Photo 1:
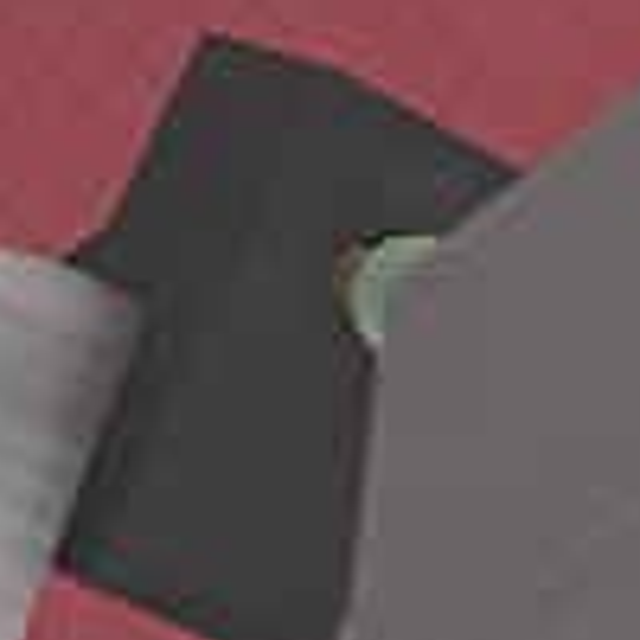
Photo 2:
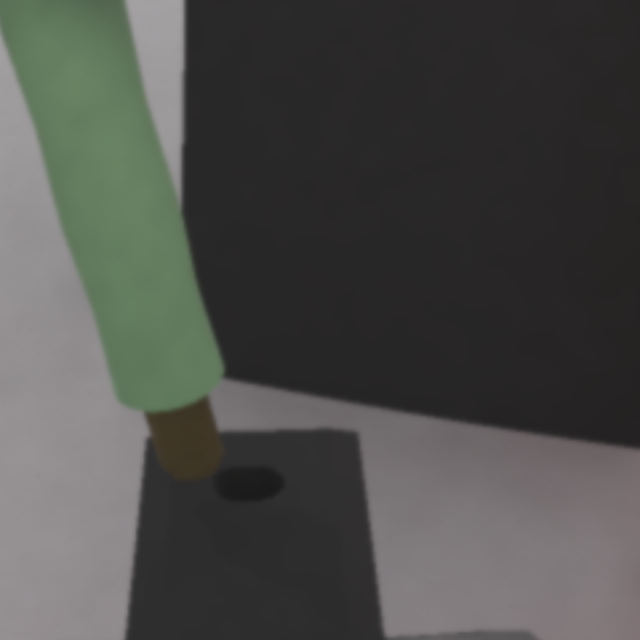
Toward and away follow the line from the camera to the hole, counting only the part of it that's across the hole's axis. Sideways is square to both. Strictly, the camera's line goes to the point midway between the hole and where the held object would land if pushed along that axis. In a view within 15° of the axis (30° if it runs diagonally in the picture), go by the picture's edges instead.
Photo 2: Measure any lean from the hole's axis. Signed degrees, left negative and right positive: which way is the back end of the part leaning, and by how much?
-10°
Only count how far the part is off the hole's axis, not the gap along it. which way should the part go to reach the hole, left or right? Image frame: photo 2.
right
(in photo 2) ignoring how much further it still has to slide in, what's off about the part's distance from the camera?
it's too close
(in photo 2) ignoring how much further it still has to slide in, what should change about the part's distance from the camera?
make it farther
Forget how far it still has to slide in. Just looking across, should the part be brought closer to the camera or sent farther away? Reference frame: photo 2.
farther away
